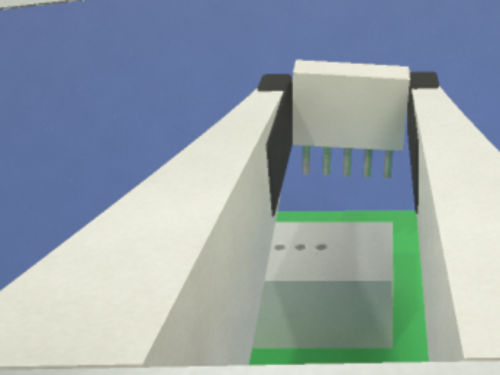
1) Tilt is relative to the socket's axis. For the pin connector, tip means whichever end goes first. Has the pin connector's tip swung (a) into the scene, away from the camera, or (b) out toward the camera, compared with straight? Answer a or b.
a
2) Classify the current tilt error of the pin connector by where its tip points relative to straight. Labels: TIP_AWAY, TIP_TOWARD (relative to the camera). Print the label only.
TIP_AWAY
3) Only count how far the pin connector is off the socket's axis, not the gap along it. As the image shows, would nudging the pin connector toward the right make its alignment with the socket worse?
Yes
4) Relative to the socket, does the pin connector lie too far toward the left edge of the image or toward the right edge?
It lies too far toward the right edge.
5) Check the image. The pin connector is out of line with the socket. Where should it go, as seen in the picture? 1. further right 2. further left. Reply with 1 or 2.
2
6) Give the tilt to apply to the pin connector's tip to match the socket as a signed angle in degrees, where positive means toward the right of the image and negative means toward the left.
+4°
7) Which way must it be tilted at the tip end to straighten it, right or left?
right
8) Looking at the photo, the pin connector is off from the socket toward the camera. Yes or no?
No
